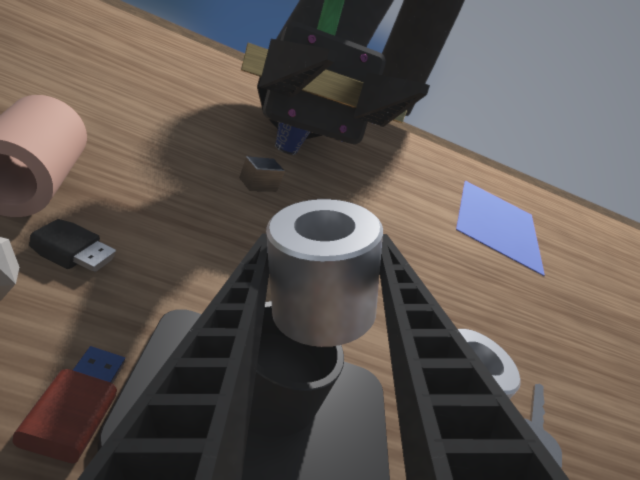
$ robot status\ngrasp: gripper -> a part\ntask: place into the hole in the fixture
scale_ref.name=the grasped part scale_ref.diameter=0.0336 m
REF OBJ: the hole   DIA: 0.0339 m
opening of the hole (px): (291, 341)
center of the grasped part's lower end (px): (324, 308)
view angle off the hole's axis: 48°
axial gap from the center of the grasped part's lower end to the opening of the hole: 17 mm
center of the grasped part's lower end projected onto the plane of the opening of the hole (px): (305, 345)

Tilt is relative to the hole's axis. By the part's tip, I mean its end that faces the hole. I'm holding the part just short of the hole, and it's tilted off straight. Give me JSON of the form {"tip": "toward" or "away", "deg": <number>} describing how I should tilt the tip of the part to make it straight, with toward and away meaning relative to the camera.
{"tip": "toward", "deg": 7}

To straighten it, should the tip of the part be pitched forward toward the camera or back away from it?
The tip should be pitched forward toward the camera.

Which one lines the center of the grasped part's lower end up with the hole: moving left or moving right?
left

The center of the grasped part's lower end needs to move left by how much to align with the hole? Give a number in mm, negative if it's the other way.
+5

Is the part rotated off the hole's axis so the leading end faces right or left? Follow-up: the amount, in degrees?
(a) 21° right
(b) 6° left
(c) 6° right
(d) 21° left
a

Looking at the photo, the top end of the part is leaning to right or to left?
left
